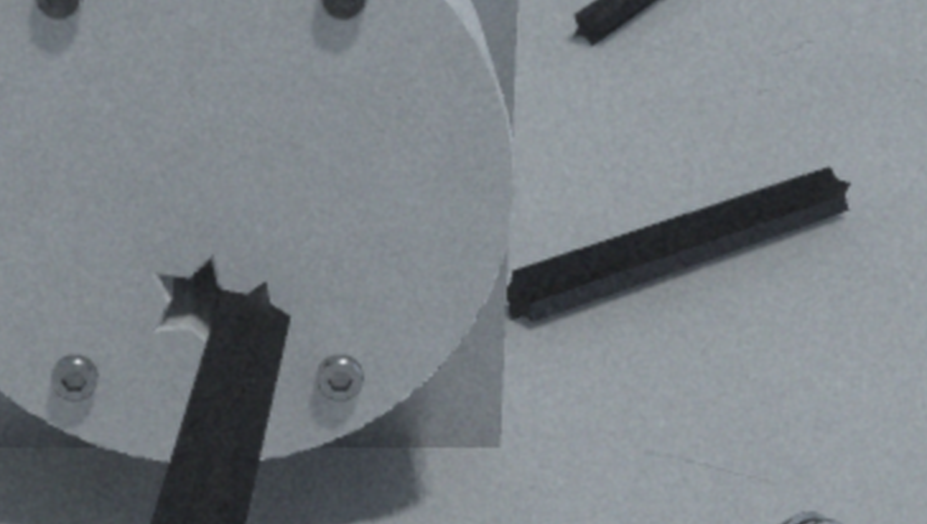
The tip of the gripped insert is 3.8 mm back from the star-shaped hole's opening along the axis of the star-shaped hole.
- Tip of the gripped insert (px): [252, 312]
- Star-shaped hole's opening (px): [197, 302]
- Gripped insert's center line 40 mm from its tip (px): [206, 488]
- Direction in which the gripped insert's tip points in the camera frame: [0.08, -0.32, 0.94]
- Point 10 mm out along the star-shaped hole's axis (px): [192, 339]
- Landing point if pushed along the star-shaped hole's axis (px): [253, 299]
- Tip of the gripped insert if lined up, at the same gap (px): [195, 316]
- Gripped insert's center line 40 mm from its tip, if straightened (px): [243, 488]

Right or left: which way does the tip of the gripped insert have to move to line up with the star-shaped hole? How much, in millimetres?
Left, 6.6 mm

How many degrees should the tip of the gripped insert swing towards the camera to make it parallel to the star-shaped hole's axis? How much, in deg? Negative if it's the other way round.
-1

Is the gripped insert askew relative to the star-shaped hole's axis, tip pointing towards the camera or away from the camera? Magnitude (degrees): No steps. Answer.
Towards, 1 deg

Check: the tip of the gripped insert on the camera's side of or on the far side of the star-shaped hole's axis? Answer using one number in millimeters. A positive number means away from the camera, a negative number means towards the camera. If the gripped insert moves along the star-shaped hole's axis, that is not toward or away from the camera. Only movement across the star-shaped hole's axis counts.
-1.0

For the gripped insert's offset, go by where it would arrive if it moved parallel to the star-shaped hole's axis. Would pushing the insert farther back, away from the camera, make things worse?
No

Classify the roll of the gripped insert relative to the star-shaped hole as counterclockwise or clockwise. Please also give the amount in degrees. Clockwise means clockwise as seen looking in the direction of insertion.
Clockwise, 3 deg

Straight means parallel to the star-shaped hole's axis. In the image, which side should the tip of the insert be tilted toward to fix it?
Left
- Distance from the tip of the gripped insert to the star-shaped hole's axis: 6.7 mm
